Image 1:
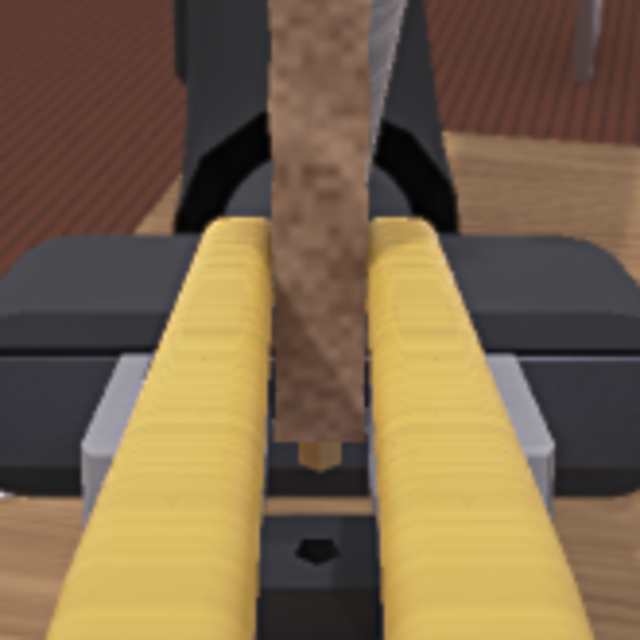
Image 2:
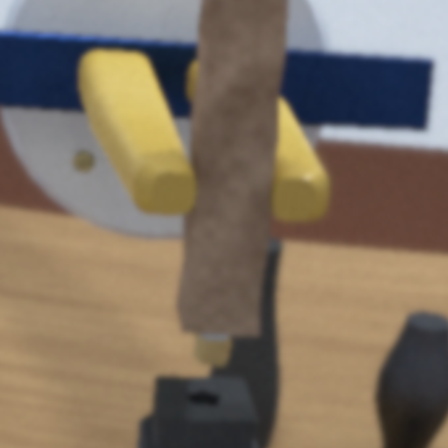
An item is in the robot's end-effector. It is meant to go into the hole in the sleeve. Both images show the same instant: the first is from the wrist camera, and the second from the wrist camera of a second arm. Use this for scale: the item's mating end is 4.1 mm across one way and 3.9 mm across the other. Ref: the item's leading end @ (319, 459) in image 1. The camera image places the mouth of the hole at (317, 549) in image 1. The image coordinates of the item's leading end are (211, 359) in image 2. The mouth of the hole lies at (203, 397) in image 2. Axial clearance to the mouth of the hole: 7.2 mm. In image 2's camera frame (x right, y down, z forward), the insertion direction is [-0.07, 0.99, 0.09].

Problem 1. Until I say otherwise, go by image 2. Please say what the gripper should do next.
Move the item 4.3 mm farther from the camera. Then guide it straight in.
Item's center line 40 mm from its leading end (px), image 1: (319, 56)
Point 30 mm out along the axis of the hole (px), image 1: (317, 261)
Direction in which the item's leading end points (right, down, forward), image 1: [0.00, 0.89, 0.45]
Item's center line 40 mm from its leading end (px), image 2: (242, 6)
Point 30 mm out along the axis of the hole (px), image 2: (227, 157)
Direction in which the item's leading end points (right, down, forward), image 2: [-0.07, 1.00, 0.07]
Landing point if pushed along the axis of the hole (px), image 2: (205, 414)
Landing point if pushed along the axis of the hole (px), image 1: (319, 522)
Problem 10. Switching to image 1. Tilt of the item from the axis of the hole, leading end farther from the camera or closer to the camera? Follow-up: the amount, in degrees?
Farther, 1°
